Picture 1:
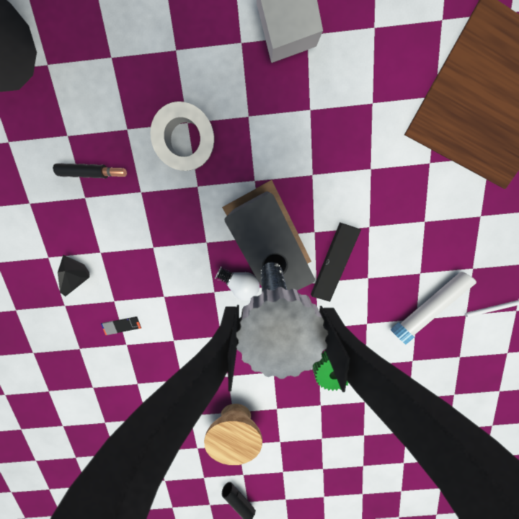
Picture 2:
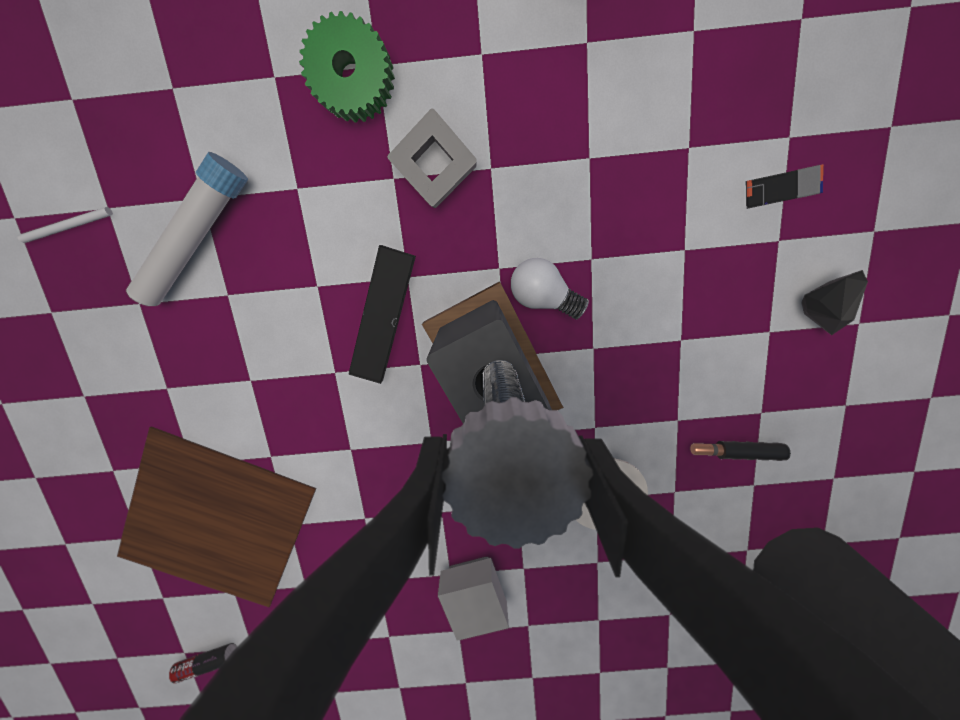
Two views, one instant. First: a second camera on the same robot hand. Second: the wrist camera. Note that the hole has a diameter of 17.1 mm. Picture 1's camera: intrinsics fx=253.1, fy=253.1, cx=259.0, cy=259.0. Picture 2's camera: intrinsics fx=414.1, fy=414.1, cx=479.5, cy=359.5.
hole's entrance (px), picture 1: (275, 265)
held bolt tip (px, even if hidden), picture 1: (271, 271)
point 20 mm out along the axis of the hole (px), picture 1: (277, 274)
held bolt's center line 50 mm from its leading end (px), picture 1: (275, 301)
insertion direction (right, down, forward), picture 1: [0.00, -0.28, 0.96]
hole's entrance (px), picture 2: (493, 383)
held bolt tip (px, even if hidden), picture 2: (499, 375)
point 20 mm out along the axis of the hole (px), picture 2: (495, 400)
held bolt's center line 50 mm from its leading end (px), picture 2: (507, 422)
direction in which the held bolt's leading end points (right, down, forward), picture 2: [0.00, -0.28, 0.96]
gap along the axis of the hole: 1.6 mm
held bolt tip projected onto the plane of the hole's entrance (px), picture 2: (499, 374)
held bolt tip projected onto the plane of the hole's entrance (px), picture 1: (271, 271)
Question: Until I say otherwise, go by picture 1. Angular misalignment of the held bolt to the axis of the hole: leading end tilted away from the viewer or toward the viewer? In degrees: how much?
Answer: 0 degrees
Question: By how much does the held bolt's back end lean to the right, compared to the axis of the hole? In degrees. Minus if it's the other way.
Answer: 0
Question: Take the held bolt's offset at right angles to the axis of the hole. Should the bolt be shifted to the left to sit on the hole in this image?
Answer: No
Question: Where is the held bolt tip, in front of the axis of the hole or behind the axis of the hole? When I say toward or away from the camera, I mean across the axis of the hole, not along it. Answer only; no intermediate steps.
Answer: behind
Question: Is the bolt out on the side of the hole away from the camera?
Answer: Yes
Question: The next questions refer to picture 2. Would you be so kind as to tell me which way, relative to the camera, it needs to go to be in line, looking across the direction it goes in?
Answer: Away from the camera
